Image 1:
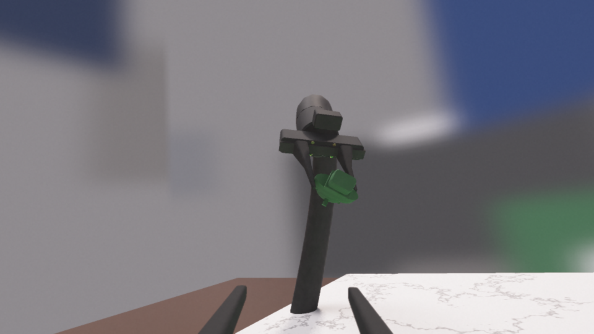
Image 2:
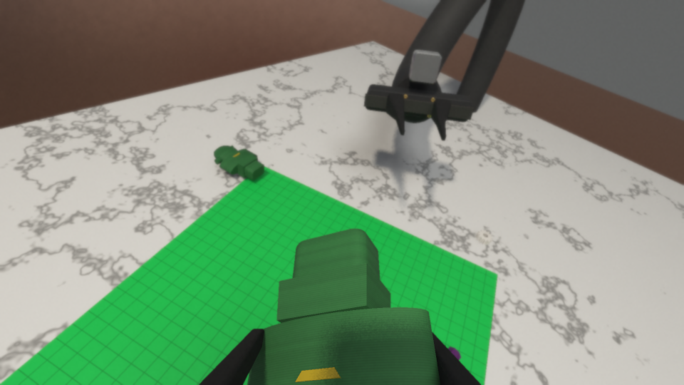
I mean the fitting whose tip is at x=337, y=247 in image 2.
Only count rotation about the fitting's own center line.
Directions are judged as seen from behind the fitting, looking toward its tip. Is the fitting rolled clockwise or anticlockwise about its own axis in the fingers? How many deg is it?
24.4° anticlockwise
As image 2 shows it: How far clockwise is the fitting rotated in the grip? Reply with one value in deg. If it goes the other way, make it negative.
-24.4
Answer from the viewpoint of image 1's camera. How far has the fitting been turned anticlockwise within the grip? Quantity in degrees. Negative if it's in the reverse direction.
-24.4
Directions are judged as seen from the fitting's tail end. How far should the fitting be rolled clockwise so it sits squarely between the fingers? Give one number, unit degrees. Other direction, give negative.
24.4
